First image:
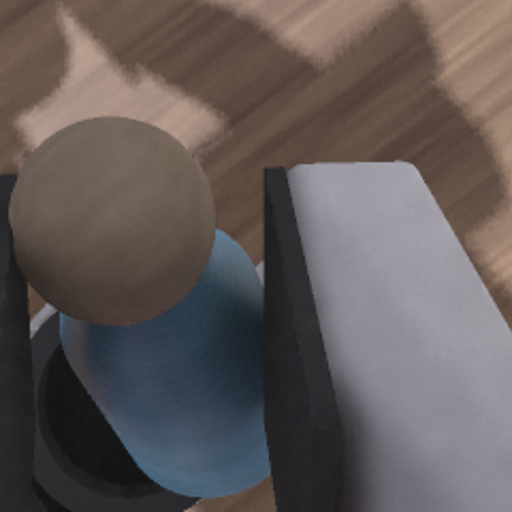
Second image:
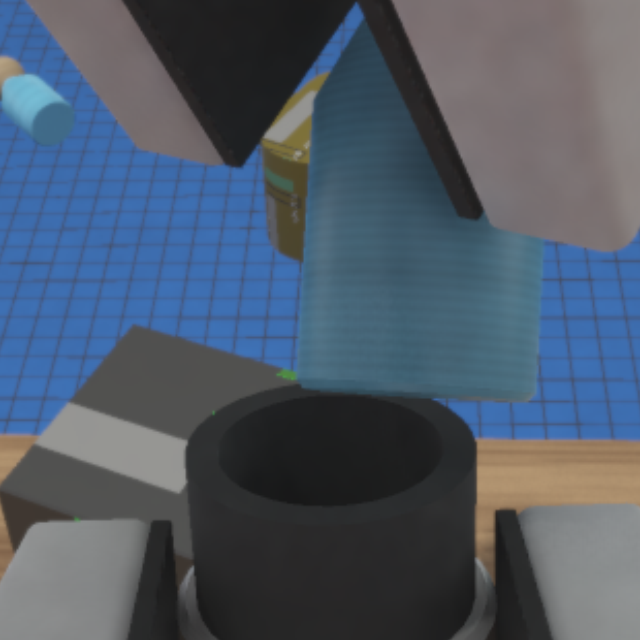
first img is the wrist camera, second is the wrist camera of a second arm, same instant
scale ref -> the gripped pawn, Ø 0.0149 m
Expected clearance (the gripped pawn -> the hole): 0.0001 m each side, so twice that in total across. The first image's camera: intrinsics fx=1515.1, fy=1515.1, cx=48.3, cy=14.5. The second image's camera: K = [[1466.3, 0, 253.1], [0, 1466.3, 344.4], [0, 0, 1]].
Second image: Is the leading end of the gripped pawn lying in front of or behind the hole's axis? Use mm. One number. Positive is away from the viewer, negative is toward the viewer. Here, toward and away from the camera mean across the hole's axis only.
-4.1
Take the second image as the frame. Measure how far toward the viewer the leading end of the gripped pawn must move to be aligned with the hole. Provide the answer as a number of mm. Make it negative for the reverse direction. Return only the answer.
-4.1
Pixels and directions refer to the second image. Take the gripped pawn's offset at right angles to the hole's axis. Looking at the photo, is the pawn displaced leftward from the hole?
No
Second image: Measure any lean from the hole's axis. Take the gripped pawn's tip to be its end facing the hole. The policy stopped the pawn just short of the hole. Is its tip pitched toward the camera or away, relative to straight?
Its tip is pitched toward the camera.
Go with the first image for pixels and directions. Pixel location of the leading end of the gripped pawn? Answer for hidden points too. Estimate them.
(211, 408)
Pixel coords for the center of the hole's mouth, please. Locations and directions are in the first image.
(126, 405)
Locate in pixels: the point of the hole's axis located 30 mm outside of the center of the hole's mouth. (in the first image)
(120, 434)
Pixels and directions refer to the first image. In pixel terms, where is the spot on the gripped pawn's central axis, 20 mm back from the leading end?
(153, 299)
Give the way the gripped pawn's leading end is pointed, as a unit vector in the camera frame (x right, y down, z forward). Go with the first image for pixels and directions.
[0.28, 0.58, 0.76]
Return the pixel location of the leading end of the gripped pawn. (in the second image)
(414, 395)
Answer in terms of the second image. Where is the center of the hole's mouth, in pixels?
(329, 446)
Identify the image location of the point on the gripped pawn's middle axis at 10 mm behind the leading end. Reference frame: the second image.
(423, 235)
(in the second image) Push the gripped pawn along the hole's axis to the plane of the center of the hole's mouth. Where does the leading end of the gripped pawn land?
(415, 476)
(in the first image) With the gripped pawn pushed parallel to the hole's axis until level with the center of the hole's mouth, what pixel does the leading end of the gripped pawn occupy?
(208, 403)
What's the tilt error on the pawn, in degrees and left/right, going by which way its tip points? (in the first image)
13° right
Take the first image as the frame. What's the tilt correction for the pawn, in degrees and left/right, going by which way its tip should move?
13° left
